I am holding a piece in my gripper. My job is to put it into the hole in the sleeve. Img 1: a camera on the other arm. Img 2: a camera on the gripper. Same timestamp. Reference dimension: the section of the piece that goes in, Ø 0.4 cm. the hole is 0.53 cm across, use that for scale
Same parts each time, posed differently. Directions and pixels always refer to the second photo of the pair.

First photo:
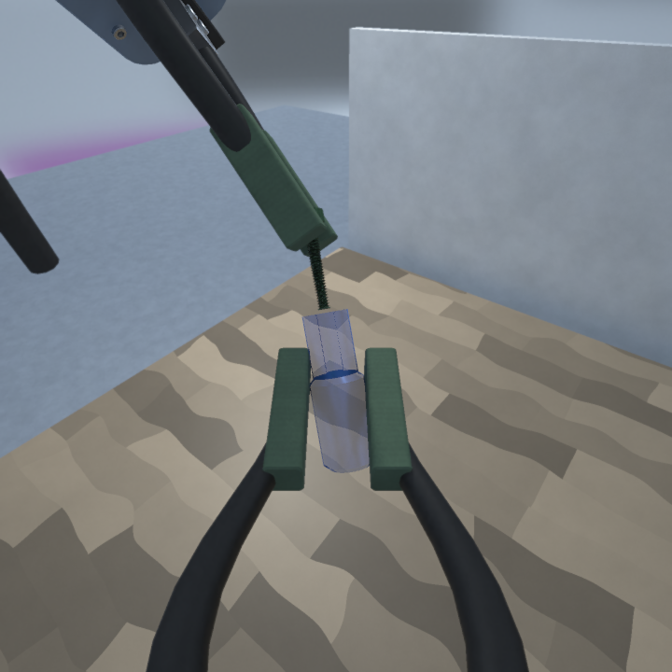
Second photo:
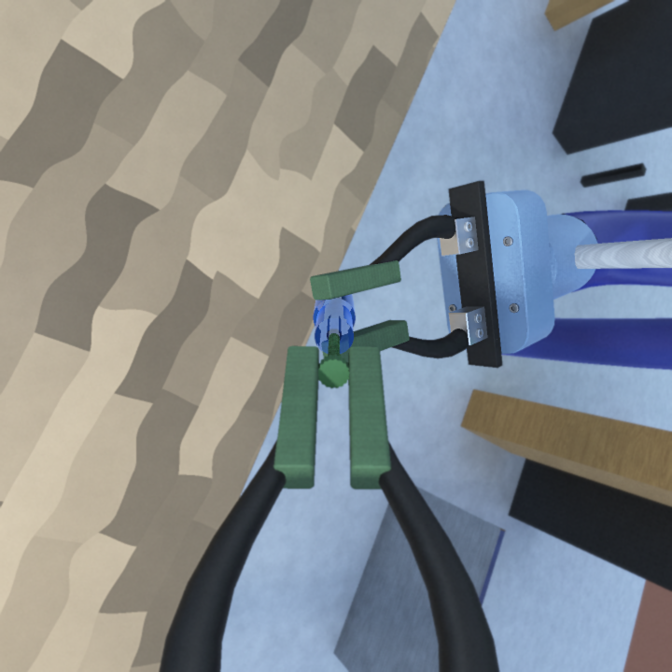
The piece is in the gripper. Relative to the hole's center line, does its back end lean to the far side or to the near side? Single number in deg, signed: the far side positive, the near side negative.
0
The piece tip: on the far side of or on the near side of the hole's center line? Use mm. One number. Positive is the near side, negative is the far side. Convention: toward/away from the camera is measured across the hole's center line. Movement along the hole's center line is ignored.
0
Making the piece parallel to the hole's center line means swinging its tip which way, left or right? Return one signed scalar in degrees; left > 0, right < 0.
0
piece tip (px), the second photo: (334, 337)
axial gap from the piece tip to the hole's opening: 1 mm

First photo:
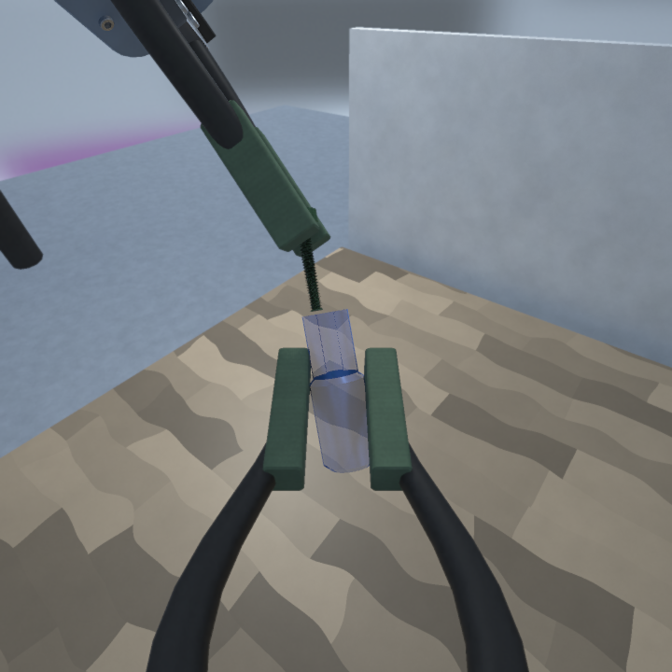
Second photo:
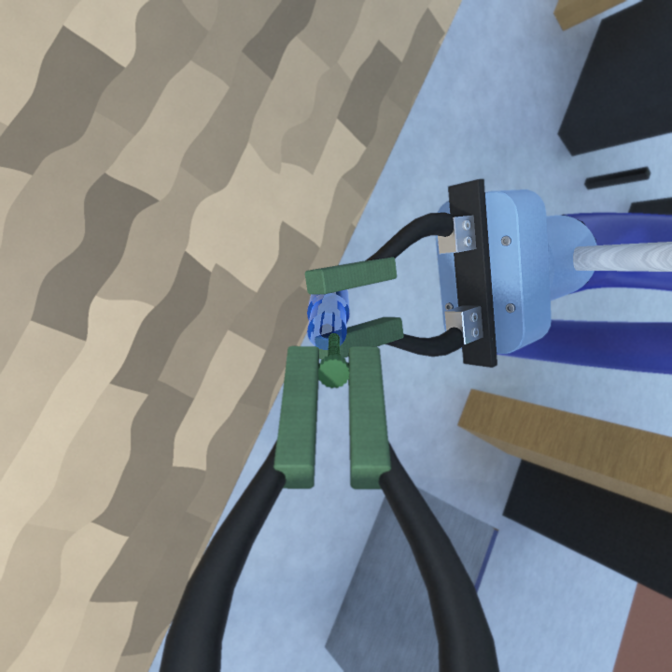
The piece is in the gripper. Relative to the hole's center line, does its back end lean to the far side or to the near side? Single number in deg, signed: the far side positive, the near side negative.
-1
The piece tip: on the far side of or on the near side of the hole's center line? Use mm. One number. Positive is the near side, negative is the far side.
-2
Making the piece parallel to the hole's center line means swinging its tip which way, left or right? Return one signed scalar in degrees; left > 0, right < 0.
0
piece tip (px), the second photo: (334, 337)
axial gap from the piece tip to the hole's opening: 1 mm

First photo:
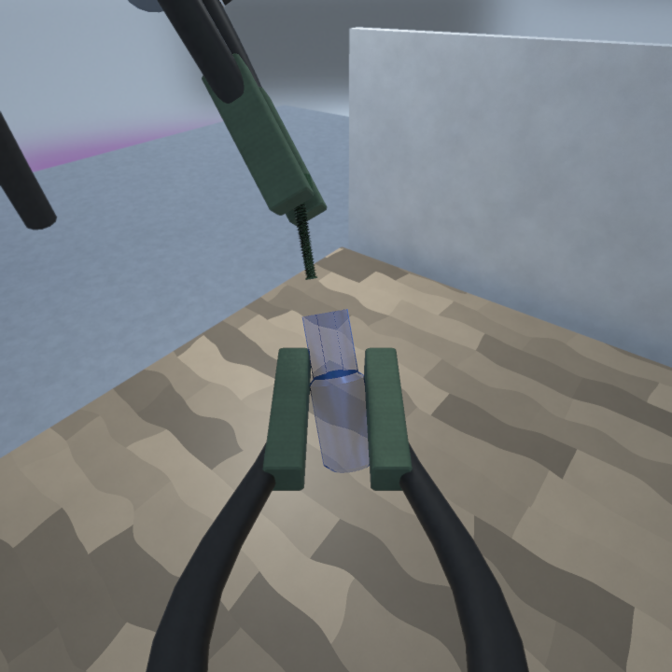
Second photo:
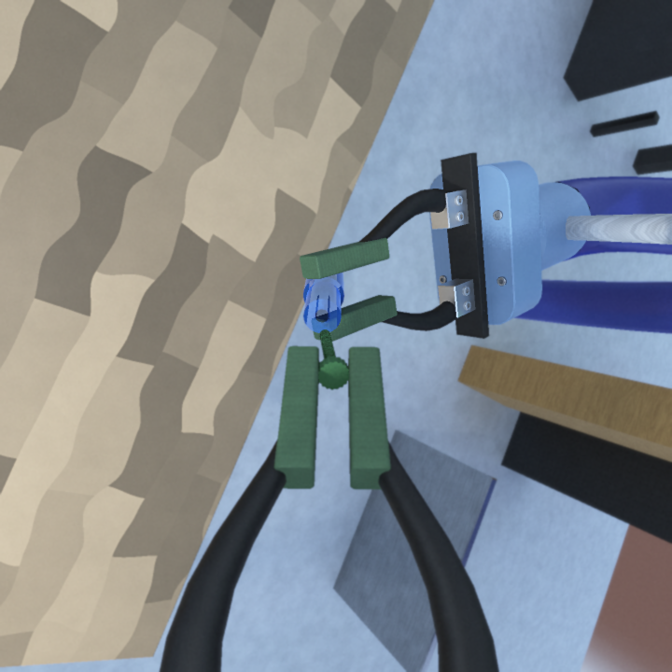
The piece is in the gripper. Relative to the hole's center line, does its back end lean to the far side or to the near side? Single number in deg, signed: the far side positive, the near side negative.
-2
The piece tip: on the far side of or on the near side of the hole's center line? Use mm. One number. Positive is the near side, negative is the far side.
-2
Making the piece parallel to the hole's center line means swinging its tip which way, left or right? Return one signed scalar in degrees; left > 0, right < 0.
-6
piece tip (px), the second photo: (324, 334)
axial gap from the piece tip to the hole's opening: 11 mm

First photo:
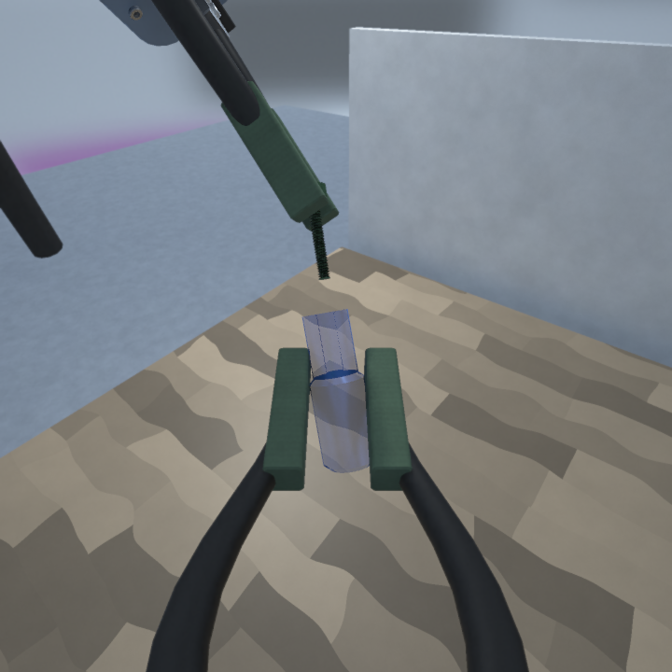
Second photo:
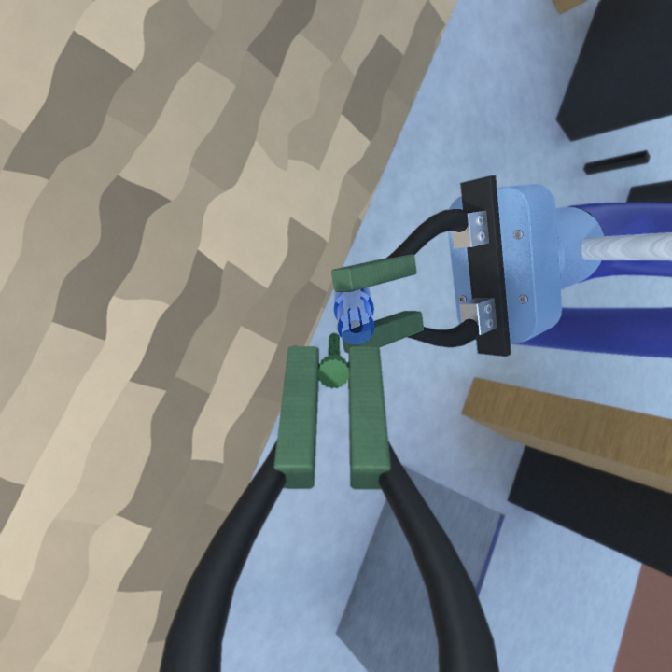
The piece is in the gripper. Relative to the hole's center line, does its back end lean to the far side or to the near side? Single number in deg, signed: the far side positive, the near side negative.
-1
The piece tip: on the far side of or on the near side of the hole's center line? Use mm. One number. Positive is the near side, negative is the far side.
1
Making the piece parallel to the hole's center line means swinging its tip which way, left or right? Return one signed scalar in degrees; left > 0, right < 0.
0
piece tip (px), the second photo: (334, 337)
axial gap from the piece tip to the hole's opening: 11 mm
